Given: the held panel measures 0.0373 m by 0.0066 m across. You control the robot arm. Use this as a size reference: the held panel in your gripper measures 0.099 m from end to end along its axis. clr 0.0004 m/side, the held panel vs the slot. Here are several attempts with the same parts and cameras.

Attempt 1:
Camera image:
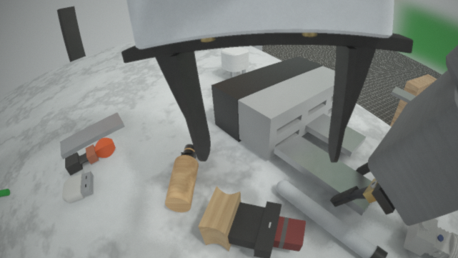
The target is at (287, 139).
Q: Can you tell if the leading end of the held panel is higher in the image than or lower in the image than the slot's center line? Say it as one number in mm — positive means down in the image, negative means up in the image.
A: 4
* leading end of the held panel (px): (287, 143)

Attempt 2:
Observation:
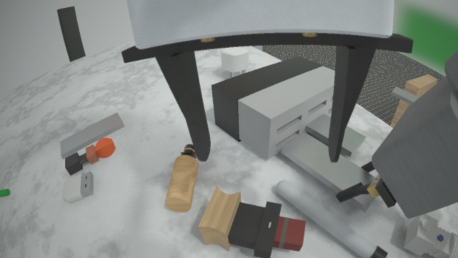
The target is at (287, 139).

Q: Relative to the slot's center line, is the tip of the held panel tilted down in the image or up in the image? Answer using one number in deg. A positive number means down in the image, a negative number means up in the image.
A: -1
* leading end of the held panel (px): (293, 141)

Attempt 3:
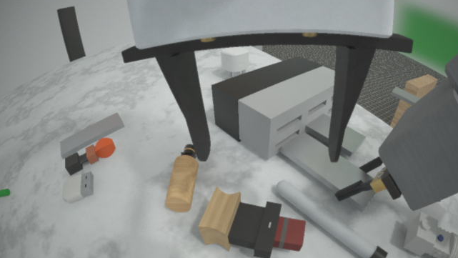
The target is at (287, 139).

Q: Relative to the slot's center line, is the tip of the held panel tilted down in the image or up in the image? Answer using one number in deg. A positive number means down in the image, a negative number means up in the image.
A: -2
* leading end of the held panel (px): (292, 141)

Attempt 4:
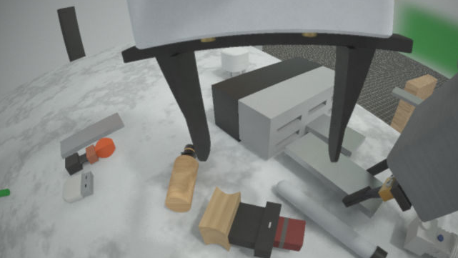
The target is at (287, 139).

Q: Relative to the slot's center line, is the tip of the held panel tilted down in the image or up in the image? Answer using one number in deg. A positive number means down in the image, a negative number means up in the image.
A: -3

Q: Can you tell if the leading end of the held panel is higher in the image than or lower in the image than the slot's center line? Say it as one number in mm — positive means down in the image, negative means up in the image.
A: -4
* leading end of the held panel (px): (297, 141)

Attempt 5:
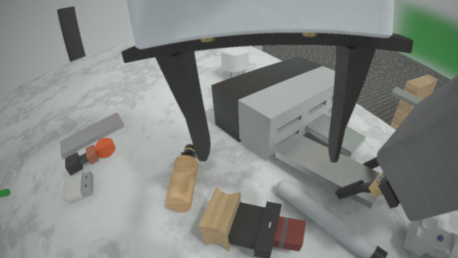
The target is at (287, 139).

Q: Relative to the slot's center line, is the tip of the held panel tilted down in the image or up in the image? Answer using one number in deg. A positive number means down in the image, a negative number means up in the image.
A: 6

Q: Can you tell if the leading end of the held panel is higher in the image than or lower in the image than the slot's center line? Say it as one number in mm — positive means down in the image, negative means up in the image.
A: 5
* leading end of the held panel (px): (287, 144)

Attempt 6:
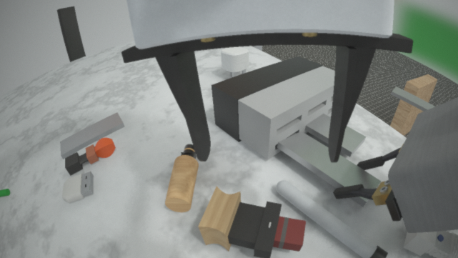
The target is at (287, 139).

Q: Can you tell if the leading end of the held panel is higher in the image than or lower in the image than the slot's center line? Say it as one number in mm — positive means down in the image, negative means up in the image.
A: -2
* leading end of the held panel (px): (289, 139)

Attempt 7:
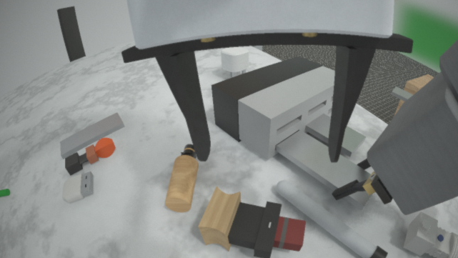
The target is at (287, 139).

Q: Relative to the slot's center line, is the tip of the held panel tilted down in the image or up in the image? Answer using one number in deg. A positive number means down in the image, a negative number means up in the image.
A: 0

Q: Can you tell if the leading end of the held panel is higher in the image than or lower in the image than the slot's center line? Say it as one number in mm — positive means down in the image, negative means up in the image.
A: 0
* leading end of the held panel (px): (288, 139)

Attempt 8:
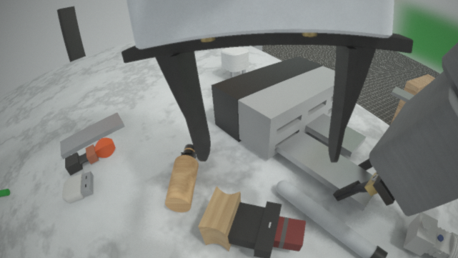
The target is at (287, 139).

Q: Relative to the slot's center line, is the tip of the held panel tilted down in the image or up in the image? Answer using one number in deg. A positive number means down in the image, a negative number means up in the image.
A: 0

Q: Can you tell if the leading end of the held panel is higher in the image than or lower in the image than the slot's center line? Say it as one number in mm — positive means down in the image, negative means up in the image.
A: 0
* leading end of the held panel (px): (289, 140)
